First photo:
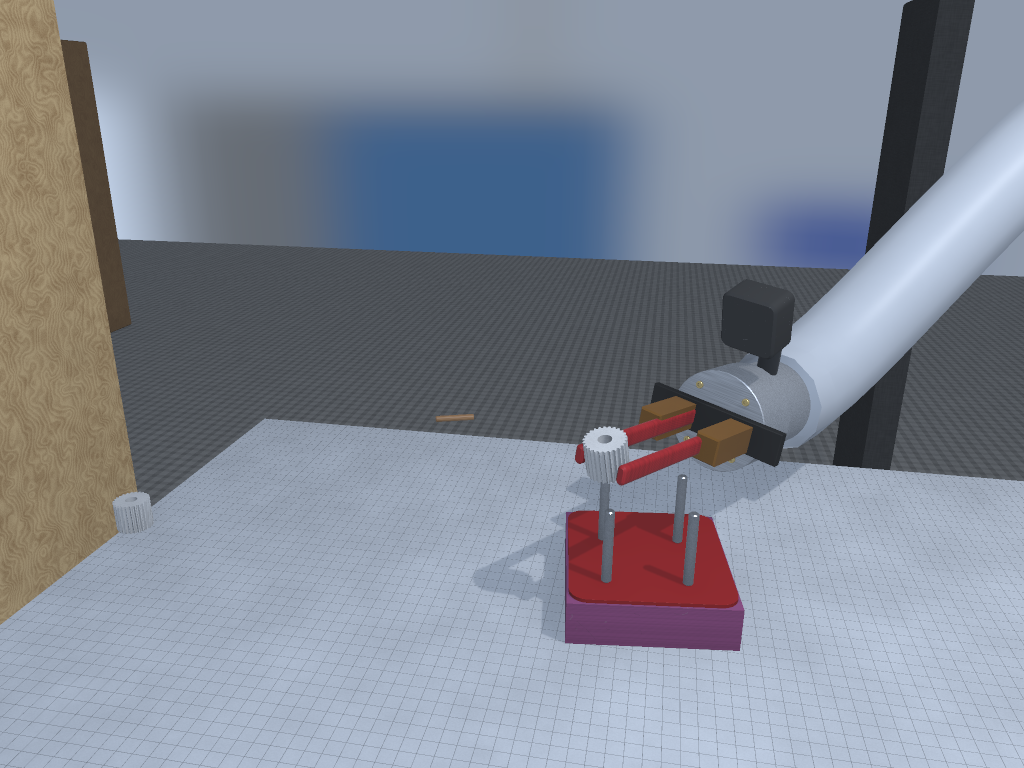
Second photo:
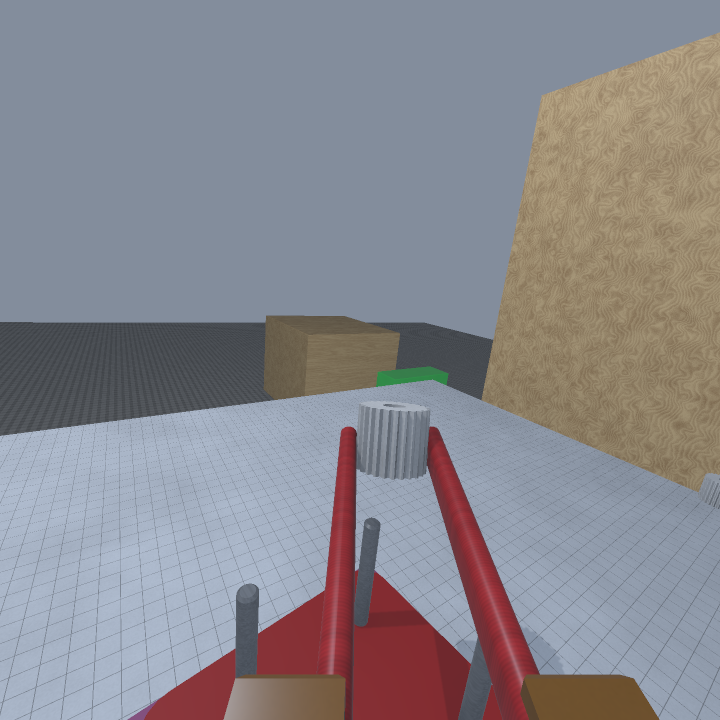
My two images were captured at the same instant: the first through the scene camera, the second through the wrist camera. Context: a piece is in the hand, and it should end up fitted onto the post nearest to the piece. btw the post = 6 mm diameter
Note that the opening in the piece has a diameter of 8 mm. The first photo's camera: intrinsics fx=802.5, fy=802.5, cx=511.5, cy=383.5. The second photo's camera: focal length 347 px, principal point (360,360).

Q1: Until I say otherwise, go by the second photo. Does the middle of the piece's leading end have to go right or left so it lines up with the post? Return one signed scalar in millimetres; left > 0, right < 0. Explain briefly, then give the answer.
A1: Lower end at (390,467), post at (372,521)
Gap along the axis ≈ 23.4 mm
Pushed straight on, it lands at (382,525)
Its miss has a component of 10.2 px right
Scale that way ≈ 2.8 px/mm
Offset = 10.2 / 2.8 = 3.6 mm
Answer: 3.6
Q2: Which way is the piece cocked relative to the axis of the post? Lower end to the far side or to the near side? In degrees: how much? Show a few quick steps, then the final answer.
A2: If it were straight, the piece would be seen about 59° from end-on
It's seen about 73° from end-on
Its top leans 73 - 59 = 14° to the far side, so its lower end points to the near side
Answer: 14° to the near side
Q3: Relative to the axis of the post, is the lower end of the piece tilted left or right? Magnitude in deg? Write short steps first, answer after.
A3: Lower end at (390,467)
20 mm back along its center line: (394,409)
If it were straight, that would be at (397,413)
The difference has a component of 3.7 px left
At about 3.01 px/mm, that's 3.7 / 3.01 = 1.2 mm
Its top leans asin(1.2 / 20) = 3° that way, so its lower end points right
Answer: 3° right
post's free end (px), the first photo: (609,510)
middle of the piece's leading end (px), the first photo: (608,470)
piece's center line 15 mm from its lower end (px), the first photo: (605,448)
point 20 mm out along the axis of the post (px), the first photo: (611,478)
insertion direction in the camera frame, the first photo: [0.00, 0.94, 0.34]
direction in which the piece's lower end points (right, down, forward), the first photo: [0.15, 0.85, 0.51]
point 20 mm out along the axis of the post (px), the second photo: (378,473)
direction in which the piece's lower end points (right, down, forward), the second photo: [-0.07, 1.00, 0.00]
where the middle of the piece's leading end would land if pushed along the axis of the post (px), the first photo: (606,507)
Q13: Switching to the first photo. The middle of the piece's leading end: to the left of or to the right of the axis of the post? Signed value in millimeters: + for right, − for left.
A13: -2.0
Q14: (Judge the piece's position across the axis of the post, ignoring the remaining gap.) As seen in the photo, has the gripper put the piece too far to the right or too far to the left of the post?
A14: It has put it too far to the left.
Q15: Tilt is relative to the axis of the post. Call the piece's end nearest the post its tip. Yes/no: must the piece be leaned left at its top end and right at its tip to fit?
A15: no
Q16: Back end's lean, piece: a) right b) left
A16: b
